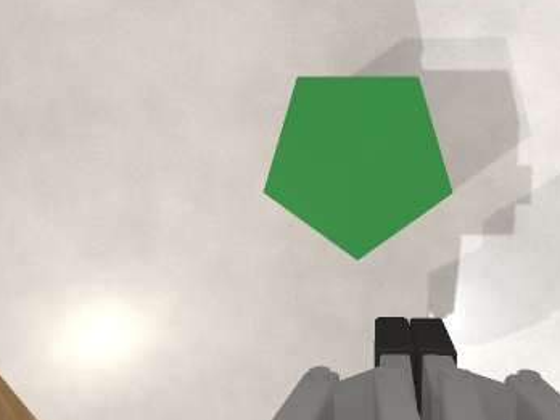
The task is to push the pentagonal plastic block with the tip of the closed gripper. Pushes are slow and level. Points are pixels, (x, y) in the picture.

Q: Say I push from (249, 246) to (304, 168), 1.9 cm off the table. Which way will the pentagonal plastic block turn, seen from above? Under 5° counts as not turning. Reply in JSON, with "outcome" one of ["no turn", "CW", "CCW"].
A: {"outcome": "CW"}
